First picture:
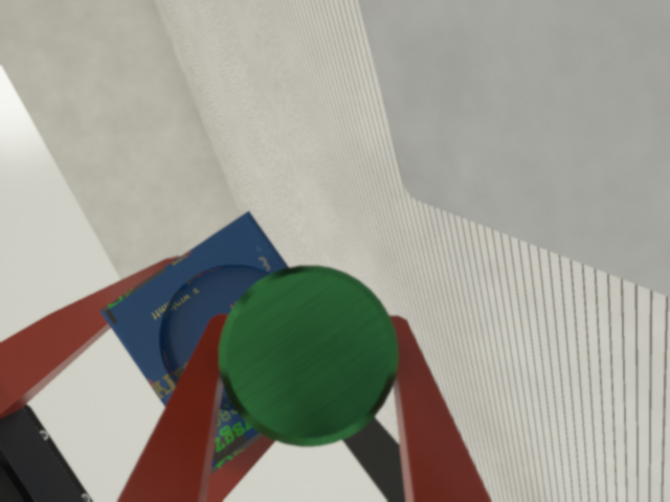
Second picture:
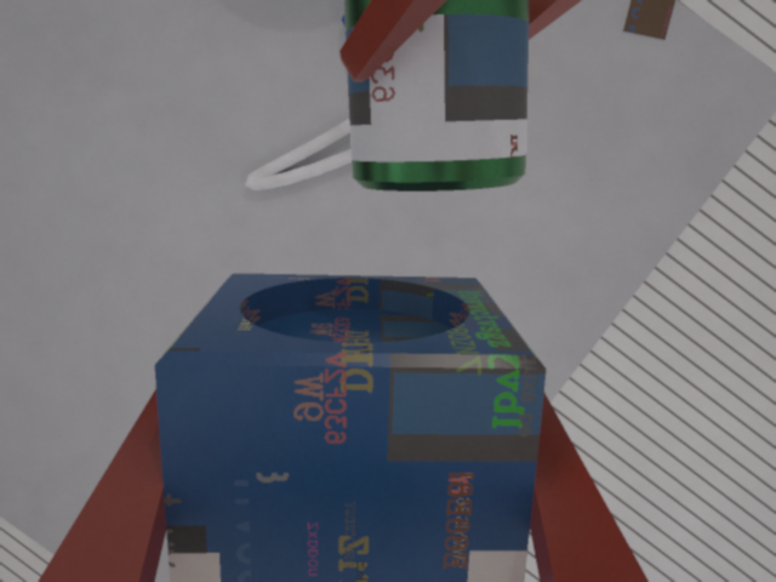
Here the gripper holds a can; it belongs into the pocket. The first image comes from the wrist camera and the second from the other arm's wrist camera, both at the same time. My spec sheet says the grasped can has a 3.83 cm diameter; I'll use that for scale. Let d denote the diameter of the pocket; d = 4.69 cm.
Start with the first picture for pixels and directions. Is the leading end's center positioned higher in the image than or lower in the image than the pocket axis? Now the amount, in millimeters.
5 mm lower
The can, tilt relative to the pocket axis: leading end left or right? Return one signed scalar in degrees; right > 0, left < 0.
+1.7
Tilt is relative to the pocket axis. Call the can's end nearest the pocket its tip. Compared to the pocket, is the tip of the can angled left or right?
Right.
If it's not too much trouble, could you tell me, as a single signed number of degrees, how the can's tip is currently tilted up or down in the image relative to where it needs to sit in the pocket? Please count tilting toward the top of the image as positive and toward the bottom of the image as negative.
-3.3°
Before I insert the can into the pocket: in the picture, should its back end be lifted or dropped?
Dropped
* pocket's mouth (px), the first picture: (233, 336)
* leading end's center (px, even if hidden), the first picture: (309, 355)
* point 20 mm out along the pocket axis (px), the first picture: (225, 337)
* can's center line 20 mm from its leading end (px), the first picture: (309, 354)
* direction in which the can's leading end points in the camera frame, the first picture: [-0.05, 0.20, 0.98]
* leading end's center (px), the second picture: (438, 183)
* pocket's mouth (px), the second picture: (356, 304)
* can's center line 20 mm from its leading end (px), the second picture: (437, 89)
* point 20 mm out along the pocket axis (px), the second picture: (357, 207)
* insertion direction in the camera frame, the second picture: [-0.03, 0.96, 0.26]
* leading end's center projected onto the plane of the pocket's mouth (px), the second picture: (433, 286)
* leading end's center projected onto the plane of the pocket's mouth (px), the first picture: (307, 351)
